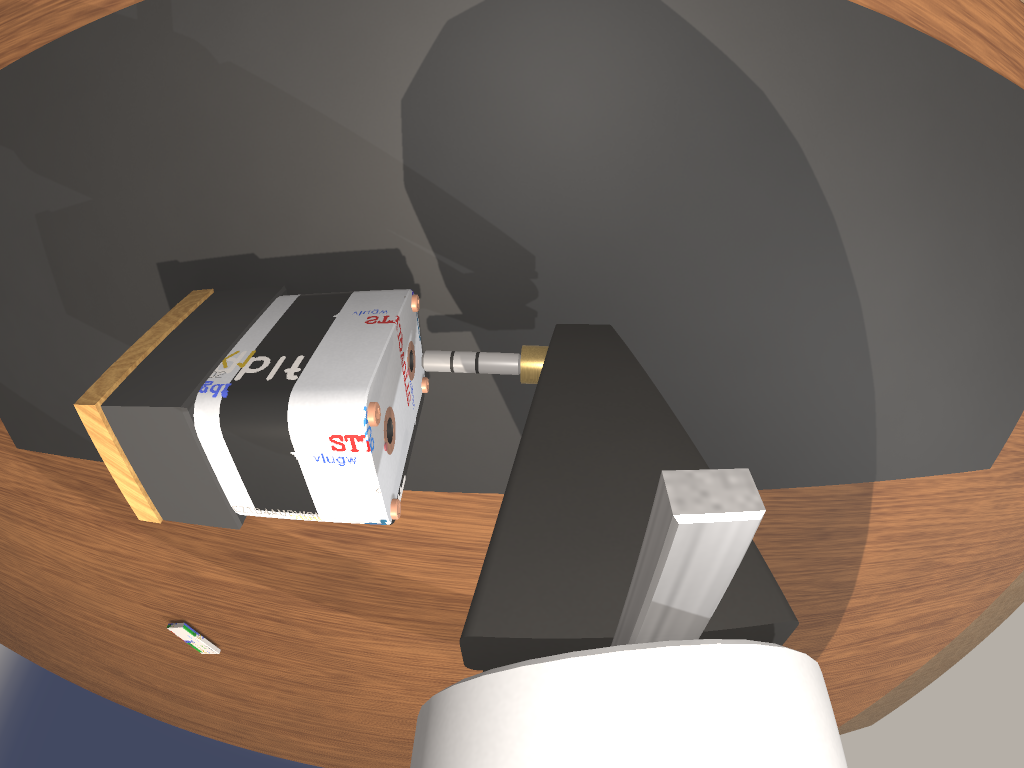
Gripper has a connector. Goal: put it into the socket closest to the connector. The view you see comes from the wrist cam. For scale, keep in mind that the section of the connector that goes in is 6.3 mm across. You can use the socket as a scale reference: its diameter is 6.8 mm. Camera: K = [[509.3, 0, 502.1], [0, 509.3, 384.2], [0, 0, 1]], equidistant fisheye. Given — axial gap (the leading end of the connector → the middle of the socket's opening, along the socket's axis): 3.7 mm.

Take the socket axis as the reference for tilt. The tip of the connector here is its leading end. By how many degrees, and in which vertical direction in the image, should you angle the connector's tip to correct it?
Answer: 3° down

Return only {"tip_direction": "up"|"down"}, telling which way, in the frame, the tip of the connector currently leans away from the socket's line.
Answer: {"tip_direction": "up"}

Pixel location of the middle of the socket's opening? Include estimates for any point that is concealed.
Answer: (411, 360)

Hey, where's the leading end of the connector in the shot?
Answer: (423, 360)

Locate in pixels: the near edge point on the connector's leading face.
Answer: (421, 360)

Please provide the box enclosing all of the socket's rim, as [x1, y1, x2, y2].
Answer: [409, 349, 413, 371]

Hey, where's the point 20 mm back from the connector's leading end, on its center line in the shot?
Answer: (488, 363)

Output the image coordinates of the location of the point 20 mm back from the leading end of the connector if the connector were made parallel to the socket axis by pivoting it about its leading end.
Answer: (489, 359)

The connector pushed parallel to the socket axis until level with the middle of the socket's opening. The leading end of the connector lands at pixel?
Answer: (411, 360)
